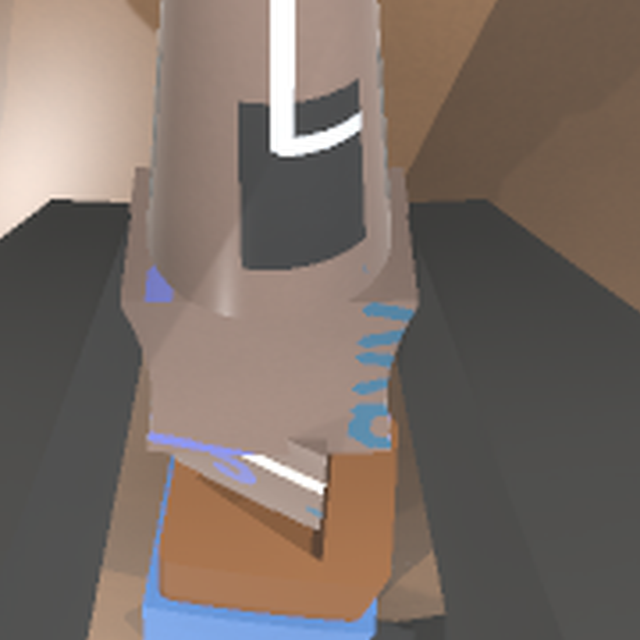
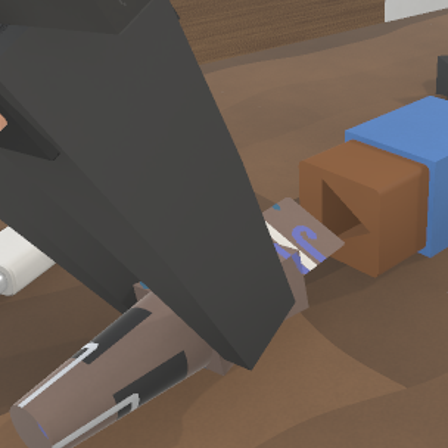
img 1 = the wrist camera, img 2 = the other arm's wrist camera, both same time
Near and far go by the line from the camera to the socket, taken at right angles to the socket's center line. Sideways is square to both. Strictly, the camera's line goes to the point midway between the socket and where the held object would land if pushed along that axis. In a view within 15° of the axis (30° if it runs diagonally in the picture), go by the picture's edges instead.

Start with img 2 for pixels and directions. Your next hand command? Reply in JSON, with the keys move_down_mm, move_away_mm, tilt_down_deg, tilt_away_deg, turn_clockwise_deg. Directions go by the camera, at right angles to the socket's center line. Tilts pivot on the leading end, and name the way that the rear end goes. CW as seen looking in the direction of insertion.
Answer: {"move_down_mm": -0.4, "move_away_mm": 3.3, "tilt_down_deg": -6, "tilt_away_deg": 2, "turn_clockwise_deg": 6}
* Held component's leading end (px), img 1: (269,463)
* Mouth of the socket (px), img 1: (283,488)
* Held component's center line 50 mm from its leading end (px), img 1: (269,200)
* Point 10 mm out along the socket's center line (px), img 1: (291,461)
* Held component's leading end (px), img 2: (311,233)
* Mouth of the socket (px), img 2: (337,218)
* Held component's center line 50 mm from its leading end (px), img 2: (161,340)
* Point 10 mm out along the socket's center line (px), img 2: (311,232)
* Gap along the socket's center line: 12.8 mm
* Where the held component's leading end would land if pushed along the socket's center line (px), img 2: (345,216)
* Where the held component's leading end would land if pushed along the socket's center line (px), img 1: (260,497)
